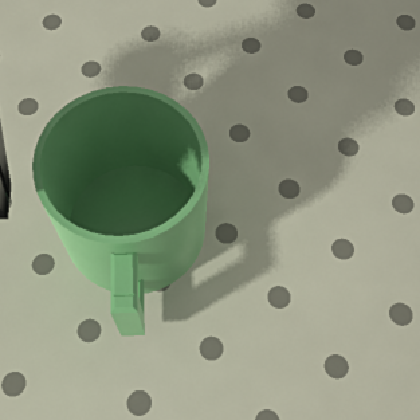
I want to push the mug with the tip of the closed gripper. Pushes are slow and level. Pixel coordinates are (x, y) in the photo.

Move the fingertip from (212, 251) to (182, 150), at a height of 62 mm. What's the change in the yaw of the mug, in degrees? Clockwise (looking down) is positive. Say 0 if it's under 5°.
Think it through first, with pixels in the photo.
In the photo, it goes mostly up.
The center of mass is at (129, 212). Projected to the push's height, it's at (125, 190).
The push's line passes right of the center of mass.
Pushing up, right of the center of mass, turns it counterclockwise.
Answer: -37
